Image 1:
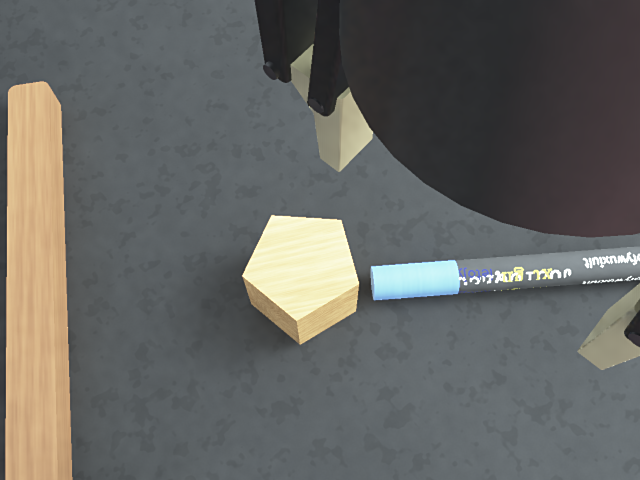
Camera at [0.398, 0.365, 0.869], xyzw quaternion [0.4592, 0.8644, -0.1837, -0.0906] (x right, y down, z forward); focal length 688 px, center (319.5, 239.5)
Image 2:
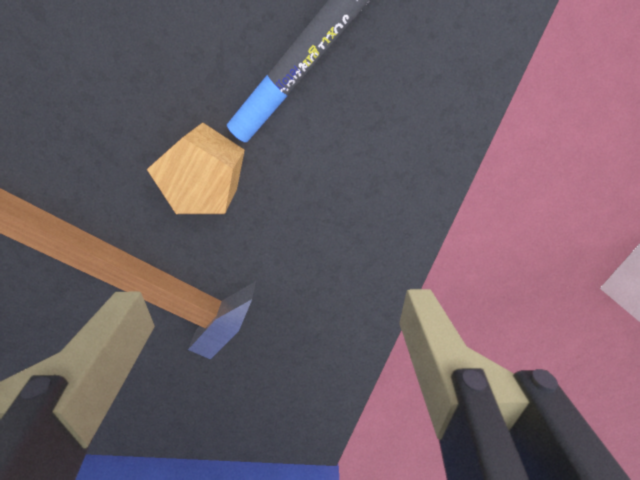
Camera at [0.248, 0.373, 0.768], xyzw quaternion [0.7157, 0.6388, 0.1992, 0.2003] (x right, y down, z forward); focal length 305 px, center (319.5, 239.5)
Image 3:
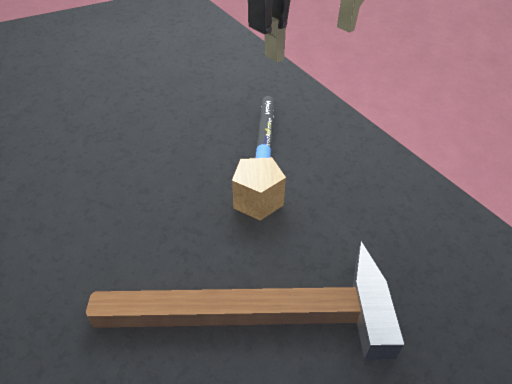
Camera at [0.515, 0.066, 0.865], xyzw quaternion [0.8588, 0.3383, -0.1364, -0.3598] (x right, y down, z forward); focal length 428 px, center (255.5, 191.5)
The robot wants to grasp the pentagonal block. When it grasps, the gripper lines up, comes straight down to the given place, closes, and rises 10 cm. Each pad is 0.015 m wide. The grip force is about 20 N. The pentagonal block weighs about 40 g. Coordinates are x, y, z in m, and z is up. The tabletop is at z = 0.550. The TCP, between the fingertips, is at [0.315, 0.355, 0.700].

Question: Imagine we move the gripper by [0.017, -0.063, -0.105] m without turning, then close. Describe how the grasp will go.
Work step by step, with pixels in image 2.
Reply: Open fingertips: [135, 215] and [260, 215]
Their height above the table: 0.045 m
Way in: clear.
Between the pads: nothing. They close 0.006 m short of it.
Answer: The fingers miss it, and close on air.

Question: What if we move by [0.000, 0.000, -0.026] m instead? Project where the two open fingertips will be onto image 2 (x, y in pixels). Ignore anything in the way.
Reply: [179, 258] and [385, 258]

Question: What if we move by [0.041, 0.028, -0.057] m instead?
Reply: [279, 280] and [425, 279]

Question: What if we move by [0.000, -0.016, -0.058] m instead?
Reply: [171, 221] and [338, 221]
